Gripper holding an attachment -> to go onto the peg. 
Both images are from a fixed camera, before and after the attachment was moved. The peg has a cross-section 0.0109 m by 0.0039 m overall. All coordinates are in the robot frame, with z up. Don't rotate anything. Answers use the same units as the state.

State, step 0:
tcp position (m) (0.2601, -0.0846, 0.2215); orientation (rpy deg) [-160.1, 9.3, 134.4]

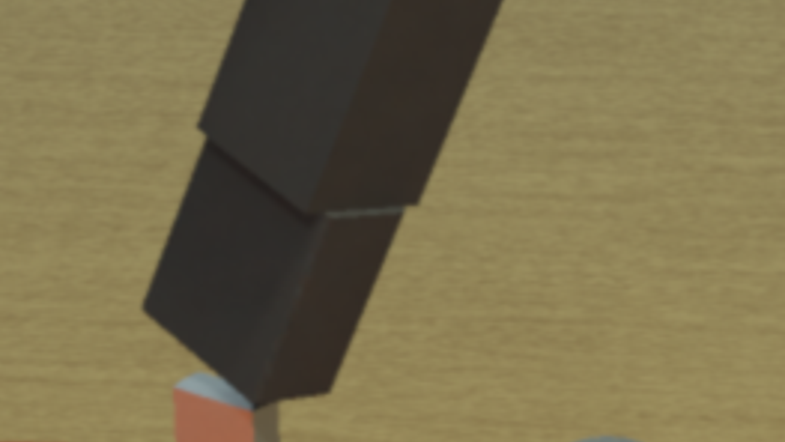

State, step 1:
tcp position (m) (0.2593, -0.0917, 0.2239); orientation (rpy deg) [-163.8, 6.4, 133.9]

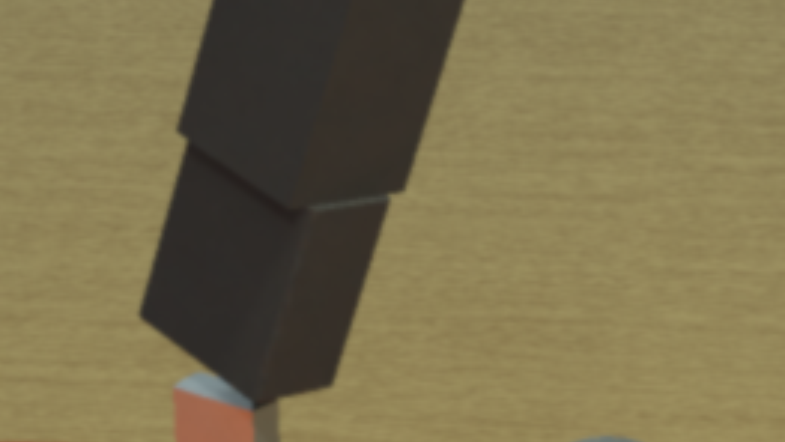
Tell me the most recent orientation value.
[-163.8, 6.4, 133.9]
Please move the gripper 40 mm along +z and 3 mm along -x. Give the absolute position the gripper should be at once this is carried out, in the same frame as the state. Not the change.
(0.2563, -0.0917, 0.2639)
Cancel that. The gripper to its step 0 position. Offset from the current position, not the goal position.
(0.0008, 0.0071, -0.0024)
